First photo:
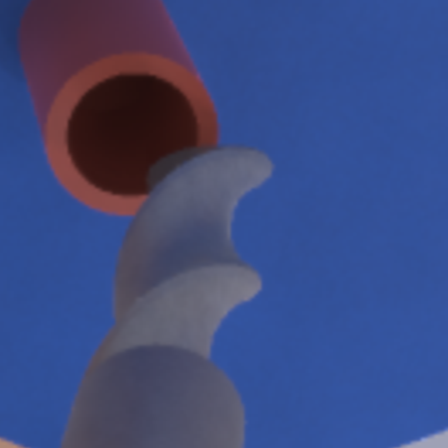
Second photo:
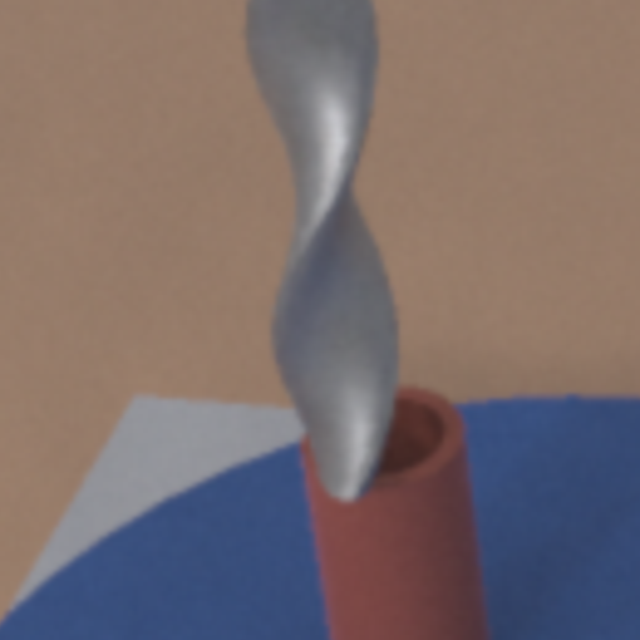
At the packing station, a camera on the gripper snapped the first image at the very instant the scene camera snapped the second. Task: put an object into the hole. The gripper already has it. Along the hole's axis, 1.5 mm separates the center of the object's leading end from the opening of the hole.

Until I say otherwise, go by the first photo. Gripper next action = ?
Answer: Tilt the object's back end 11° to the right and 7° away from the viewer, pivoting on its leading end. Shift the object 0.46 cm to the left and 0.51 cm toward the viewer. Then guide it straight in.
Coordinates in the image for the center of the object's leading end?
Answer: (210, 172)
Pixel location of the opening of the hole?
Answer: (133, 135)
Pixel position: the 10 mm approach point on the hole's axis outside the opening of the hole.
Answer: (149, 177)
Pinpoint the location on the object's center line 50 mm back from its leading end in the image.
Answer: (158, 424)
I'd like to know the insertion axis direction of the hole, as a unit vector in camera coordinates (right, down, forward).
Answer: [-0.32, -0.36, 0.88]
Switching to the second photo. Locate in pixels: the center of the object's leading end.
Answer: (346, 472)
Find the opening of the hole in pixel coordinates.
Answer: (382, 436)
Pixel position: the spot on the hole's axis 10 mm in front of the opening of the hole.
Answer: (370, 344)
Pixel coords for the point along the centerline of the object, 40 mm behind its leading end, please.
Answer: (310, 26)
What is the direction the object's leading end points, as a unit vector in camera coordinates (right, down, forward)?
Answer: [0.02, 0.95, 0.30]
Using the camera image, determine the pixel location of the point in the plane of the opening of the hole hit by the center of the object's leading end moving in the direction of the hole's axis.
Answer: (348, 485)
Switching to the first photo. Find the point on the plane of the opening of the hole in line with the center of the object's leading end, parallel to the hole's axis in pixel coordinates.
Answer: (207, 166)
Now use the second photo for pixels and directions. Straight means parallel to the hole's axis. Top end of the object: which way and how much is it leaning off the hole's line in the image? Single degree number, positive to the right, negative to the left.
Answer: 3°
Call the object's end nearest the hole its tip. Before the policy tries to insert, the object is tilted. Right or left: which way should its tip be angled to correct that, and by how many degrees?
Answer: Right, 3 degrees
